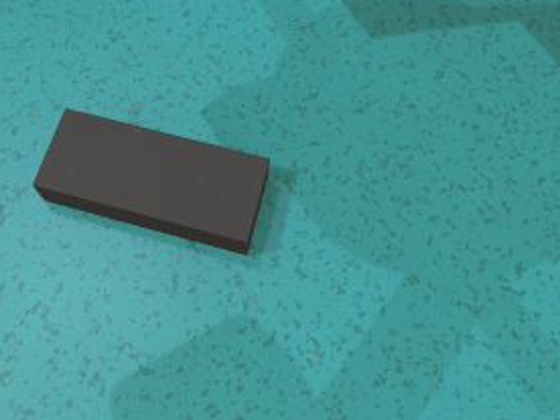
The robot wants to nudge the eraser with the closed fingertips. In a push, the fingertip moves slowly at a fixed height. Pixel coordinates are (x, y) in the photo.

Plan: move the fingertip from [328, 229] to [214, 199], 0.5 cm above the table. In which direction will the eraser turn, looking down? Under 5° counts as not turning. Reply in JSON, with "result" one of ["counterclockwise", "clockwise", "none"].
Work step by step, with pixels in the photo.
In the photo, it goes mostly left.
The center of mass is at [154, 180].
The push's line passes through the center of mass.
Pushing left, through the center of mass, slides it with almost no turn.
Answer: {"result": "none"}
